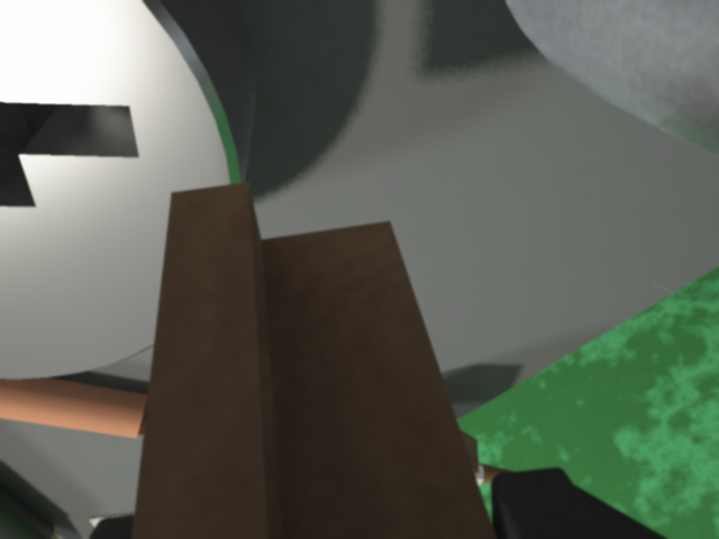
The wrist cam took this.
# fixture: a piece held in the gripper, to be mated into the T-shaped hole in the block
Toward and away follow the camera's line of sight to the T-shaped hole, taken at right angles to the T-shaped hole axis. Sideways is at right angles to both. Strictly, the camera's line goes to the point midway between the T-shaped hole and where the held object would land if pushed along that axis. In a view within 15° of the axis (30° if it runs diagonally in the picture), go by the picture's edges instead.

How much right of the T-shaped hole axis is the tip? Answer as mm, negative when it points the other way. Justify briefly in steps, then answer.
Tip at (295, 257), T-shaped hole at (39, 129)
Gap along the axis ≈ 19.0 mm
Pushed straight in, it lands at (295, 187)
Its miss has a component of 260.7 px right
Scale that way ≈ 6.77 px/mm
Offset = 260.7 / 6.77 = 38.5 mm
So: 38.5
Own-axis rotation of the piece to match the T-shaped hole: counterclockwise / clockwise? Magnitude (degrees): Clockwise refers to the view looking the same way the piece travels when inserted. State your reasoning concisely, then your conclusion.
Across its tip, its midline runs from (198, 271) to (390, 243)
Matched to the T-shaped hole, that would run from (196, 262) to (389, 252)
So it's rolled about 7° counterclockwise
So: Clockwise, 7 degrees
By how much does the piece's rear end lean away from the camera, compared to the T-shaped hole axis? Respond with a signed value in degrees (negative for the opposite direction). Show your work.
Tip at (295, 257)
30 mm back along its center line: (322, 451)
If it were straight, that would be at (296, 441)
The difference has a component of 7.1 px away from the camera
At about 6.77 px/mm, that's 7.1 / 6.77 = 1.0 mm
Its rear end leans asin(1.0 / 30) = 2° that way, so its tip points towards the camera
So: 2
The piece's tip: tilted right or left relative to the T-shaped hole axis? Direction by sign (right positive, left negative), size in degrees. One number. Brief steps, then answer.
Tip at (295, 257)
30 mm back along its center line: (322, 451)
If it were straight, that would be at (296, 441)
The difference has a component of 31.0 px right
At about 9.28 px/mm, that's 31.0 / 9.28 = 3.3 mm
Its rear end leans asin(3.3 / 30) = 6° that way, so its tip points left
So: -6
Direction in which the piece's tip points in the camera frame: [-0.17, -0.68, 0.71]
